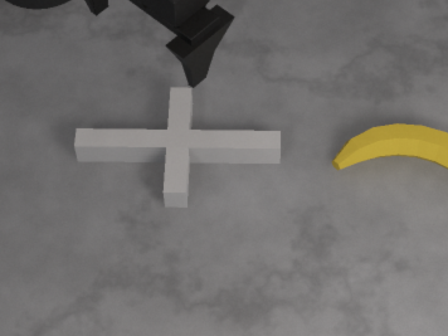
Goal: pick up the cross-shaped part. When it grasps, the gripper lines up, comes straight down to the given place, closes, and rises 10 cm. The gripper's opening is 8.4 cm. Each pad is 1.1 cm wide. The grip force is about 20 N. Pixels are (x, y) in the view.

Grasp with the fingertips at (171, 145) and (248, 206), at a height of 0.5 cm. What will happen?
A finger hits the cross-shaped part on the way in.
